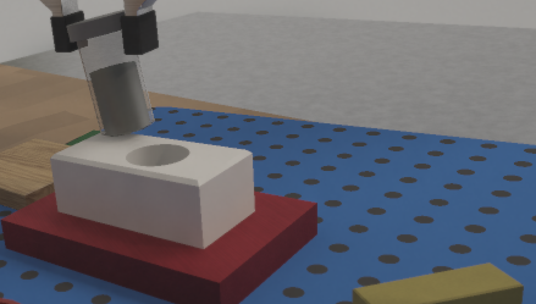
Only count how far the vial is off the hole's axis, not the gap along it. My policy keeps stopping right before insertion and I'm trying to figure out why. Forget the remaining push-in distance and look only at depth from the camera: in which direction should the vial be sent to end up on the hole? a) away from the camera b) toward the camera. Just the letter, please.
b
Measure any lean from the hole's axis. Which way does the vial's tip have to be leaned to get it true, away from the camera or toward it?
Away
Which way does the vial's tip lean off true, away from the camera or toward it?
Toward
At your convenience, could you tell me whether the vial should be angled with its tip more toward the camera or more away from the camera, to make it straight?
Away
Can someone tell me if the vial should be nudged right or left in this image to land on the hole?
It should be nudged right.
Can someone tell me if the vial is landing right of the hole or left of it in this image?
It's landing left of it.
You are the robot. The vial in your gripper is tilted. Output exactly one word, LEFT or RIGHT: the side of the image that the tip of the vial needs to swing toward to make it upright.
LEFT
